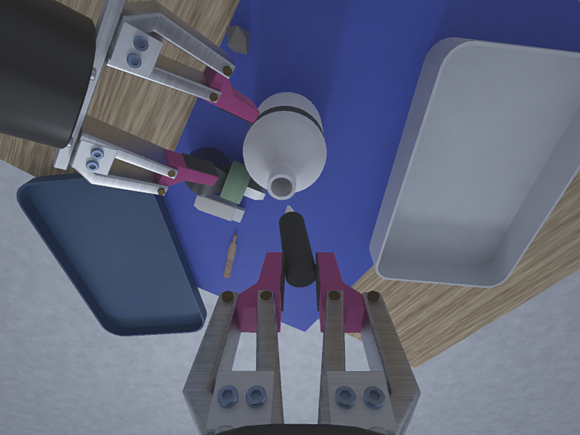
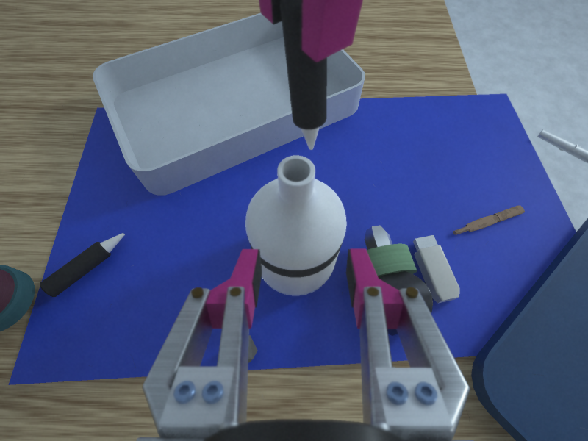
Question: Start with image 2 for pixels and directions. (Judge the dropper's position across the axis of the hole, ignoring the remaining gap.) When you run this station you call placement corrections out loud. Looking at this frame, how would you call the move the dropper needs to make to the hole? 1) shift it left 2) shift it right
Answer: 1
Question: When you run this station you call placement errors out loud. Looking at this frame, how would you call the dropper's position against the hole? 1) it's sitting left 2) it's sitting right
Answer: 2
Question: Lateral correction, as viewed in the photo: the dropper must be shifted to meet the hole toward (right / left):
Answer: Left
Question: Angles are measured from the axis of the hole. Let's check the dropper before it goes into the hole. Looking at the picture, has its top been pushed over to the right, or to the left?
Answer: Left
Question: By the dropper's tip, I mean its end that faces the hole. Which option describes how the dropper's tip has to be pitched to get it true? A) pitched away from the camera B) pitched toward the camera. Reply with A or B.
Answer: A
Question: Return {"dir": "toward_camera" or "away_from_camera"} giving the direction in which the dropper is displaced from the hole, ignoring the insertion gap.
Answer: {"dir": "away_from_camera"}
